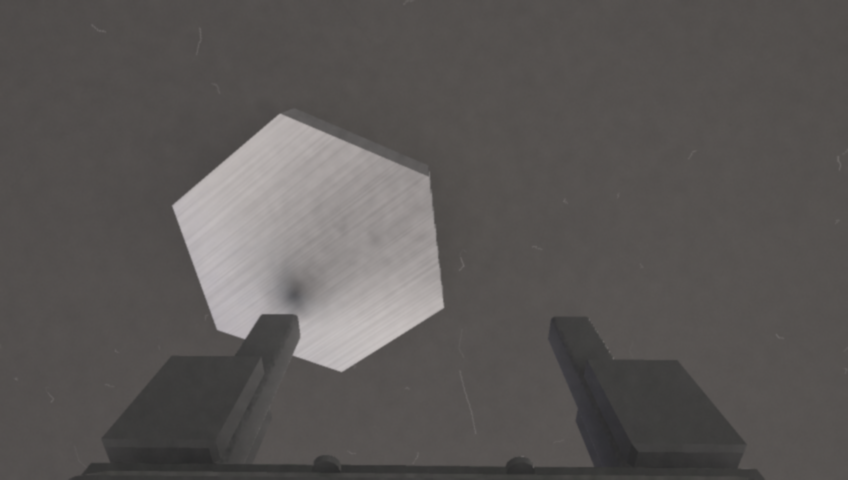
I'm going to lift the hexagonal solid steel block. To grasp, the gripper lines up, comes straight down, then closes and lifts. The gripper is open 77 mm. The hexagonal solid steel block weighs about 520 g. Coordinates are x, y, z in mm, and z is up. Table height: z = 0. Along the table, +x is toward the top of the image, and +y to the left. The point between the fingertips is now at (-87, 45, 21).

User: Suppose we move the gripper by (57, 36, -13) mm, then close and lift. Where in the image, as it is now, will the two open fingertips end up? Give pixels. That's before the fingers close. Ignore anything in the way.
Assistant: (163, 131) and (433, 133)

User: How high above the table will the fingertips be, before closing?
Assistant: 8 mm

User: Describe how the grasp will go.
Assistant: It slips out as the fingers close.

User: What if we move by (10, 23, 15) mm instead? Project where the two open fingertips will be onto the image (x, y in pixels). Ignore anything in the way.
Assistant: (195, 329) and (483, 332)
